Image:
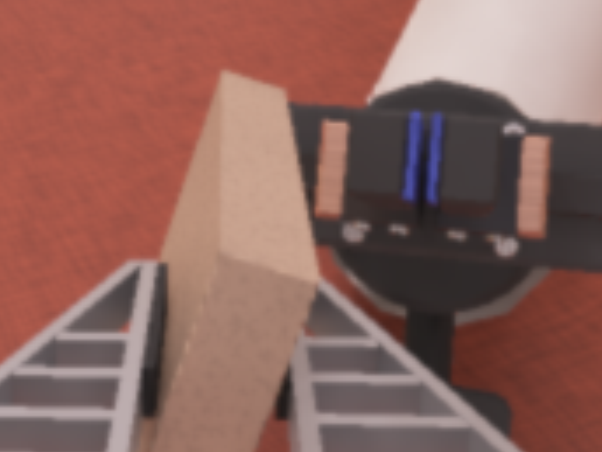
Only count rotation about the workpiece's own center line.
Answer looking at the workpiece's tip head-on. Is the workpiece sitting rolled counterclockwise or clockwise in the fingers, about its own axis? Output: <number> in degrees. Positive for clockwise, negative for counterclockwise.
-17

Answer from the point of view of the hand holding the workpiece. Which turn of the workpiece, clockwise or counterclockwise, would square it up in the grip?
counterclockwise

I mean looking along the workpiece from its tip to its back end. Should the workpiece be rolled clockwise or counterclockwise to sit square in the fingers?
clockwise

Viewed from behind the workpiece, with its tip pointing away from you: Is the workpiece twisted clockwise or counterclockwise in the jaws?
clockwise
